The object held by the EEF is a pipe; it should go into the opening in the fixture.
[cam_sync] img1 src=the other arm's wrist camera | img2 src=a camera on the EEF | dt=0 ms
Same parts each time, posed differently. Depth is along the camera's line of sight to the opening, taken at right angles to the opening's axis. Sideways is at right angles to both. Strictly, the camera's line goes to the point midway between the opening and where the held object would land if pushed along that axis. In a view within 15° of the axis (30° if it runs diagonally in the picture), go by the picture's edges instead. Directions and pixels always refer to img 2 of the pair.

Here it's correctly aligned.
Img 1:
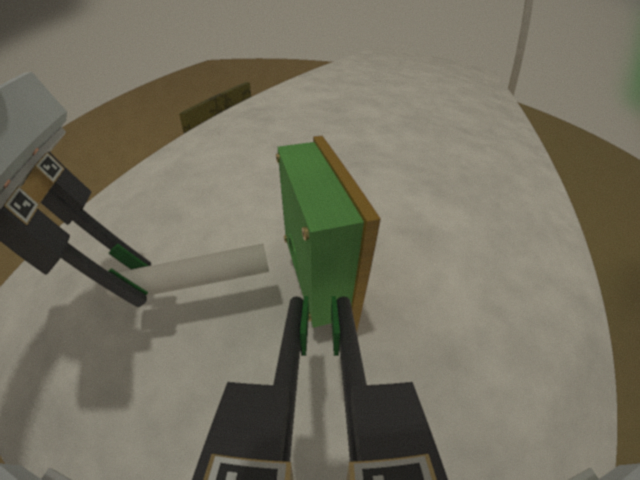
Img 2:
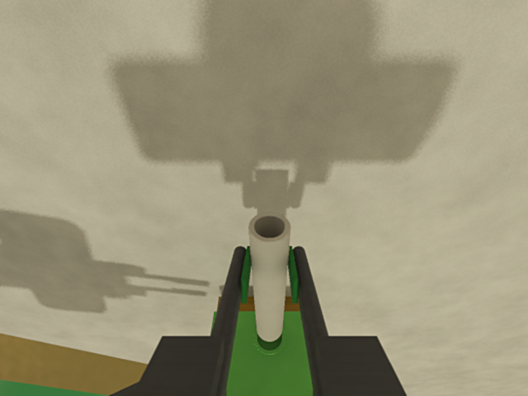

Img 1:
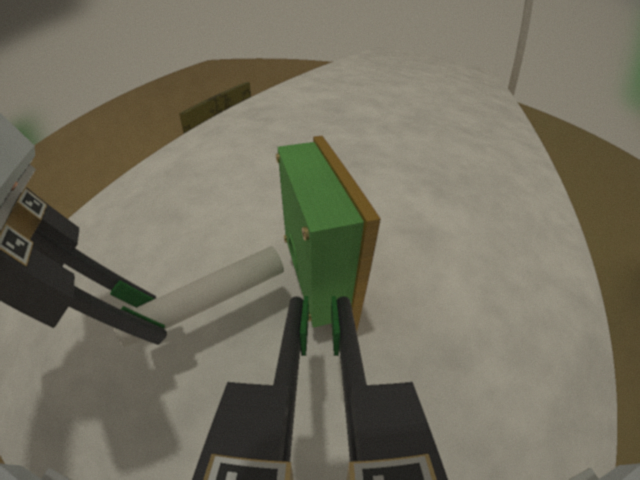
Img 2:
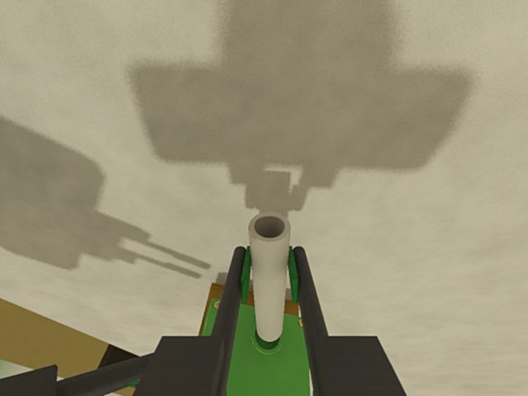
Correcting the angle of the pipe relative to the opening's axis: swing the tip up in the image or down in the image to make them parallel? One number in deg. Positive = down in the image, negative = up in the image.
-1
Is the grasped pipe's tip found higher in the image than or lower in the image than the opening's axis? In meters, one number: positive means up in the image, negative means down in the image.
+0.0017
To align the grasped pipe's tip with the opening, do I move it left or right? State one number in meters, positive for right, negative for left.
+0.0019
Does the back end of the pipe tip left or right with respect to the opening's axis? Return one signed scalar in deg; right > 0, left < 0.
-18
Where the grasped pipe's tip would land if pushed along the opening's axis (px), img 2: (265,332)

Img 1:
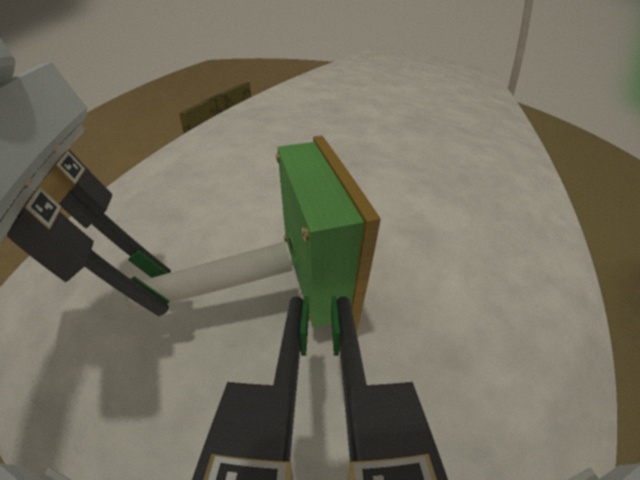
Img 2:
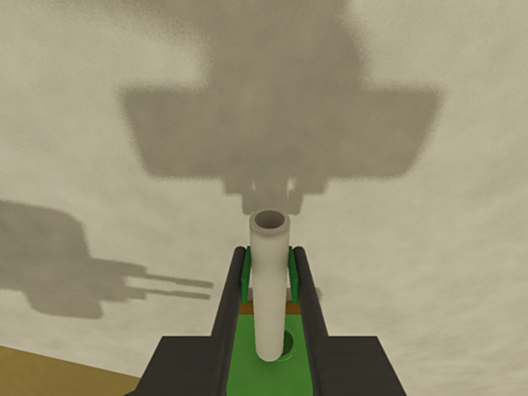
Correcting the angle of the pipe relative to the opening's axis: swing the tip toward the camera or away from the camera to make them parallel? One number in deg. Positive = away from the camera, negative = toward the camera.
+6
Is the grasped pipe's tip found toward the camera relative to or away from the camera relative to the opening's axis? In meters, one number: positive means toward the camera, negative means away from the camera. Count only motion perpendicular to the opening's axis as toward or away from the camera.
+0.0056
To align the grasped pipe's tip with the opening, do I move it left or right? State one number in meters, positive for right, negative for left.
+0.0071
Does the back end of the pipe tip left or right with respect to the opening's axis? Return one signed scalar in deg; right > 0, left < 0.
0
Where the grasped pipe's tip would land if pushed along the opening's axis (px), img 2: (269,348)

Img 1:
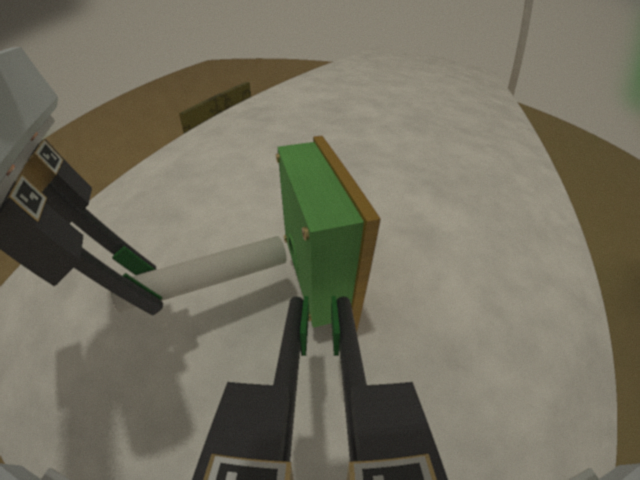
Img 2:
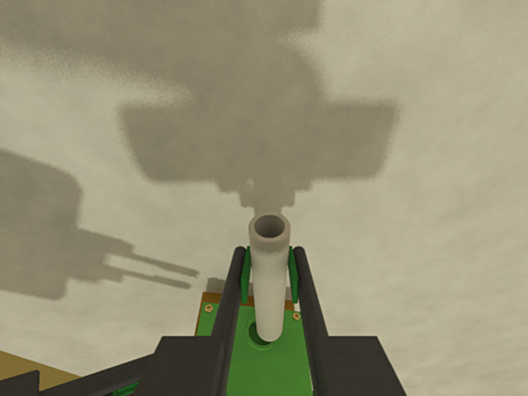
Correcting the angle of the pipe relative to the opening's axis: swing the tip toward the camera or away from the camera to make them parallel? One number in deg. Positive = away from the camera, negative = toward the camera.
-11
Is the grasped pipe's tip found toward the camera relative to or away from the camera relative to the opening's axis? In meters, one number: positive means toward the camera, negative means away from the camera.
-0.0019
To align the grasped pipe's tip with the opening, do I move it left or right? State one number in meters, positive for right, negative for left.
-0.0042
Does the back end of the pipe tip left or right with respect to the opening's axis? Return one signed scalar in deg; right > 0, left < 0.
-9
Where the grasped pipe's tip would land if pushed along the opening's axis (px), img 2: (267,332)

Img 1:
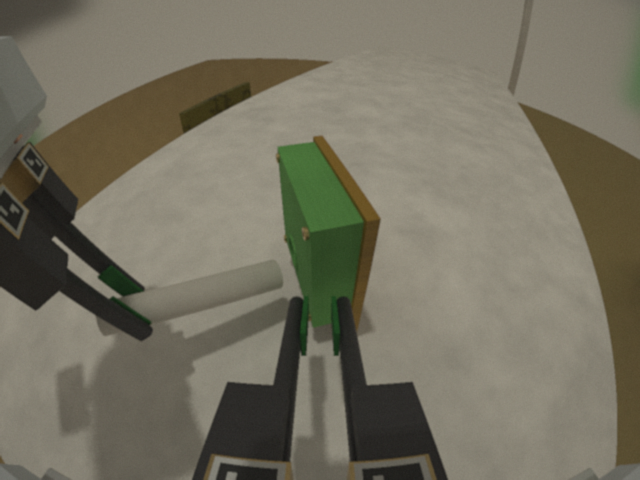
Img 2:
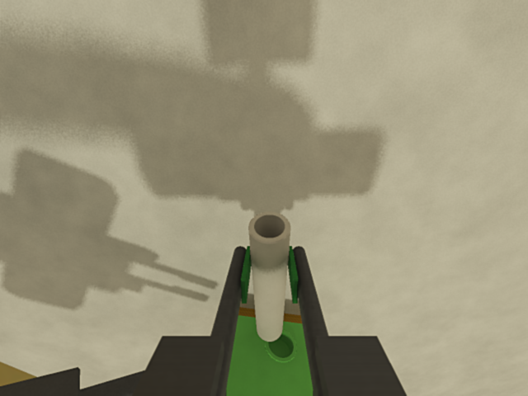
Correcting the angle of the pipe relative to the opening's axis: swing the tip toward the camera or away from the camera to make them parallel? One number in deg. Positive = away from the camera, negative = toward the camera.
-17
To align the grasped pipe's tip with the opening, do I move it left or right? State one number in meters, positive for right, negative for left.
+0.0128
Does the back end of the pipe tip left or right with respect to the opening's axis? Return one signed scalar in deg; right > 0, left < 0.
-8
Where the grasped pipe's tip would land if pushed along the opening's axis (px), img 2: (265,337)
